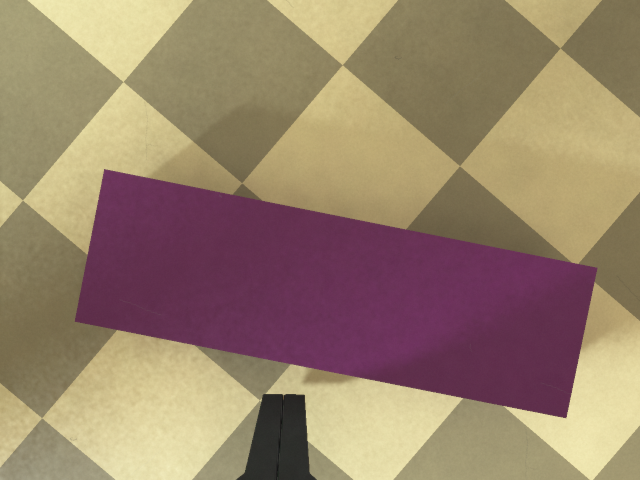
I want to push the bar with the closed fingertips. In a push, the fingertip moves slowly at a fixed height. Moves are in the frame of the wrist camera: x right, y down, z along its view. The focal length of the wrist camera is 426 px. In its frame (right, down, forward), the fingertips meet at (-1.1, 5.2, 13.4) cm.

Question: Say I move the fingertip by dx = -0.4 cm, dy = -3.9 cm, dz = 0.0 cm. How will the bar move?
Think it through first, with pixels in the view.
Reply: The push goes from (284, 405) to (270, 282).
In the view, it goes mostly up.
The center of mass is at (335, 288).
The push's line passes left of the center of mass.
Pushing up, left of the center of mass, turns it clockwise.
Answer: It slides, and turns clockwise by about 20° (seen from above).
